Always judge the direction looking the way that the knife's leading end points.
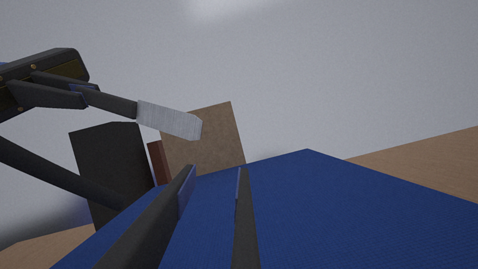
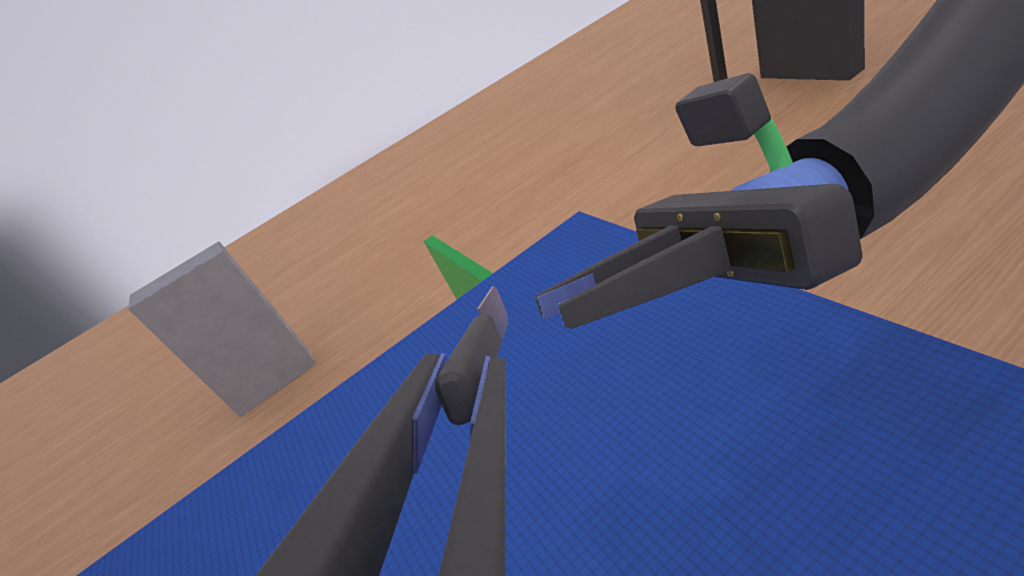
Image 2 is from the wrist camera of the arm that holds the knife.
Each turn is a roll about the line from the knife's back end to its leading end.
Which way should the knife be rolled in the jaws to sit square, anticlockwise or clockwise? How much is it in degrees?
25 deg clockwise
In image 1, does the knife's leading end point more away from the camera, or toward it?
toward
